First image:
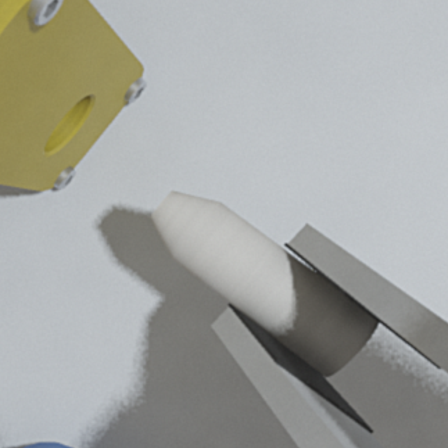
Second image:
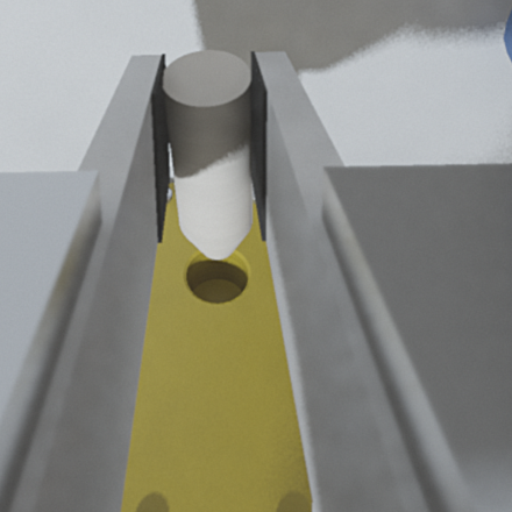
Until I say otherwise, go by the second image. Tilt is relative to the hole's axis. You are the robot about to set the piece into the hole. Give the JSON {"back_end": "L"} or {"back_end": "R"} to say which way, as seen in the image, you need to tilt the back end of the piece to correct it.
{"back_end": "R"}
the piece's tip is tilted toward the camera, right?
yes
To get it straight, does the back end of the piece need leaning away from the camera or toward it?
Toward the camera
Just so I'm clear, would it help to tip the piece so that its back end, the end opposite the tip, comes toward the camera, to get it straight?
Yes
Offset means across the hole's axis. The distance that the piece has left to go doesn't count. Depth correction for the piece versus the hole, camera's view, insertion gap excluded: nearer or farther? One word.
farther
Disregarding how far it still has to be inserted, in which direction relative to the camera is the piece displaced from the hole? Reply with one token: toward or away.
toward
